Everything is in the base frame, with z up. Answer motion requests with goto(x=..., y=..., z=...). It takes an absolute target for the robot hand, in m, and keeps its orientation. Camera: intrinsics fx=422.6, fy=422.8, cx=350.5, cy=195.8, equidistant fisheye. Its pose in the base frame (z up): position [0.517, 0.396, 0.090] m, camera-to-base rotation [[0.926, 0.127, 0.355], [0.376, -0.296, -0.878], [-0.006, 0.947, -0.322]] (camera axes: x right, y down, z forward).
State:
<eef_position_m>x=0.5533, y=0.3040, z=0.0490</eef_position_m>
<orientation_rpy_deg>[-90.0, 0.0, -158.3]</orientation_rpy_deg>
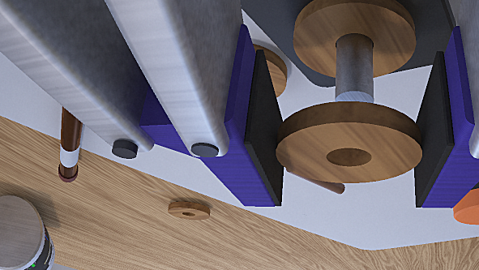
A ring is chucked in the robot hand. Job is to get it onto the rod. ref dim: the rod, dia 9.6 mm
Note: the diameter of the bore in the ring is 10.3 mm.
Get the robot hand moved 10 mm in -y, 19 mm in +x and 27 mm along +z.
goto(x=0.5723, y=0.2940, z=0.0760)

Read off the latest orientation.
[-90.0, 0.0, -158.3]

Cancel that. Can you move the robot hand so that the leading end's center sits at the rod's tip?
goto(x=0.5553, y=0.3021, z=0.0376)
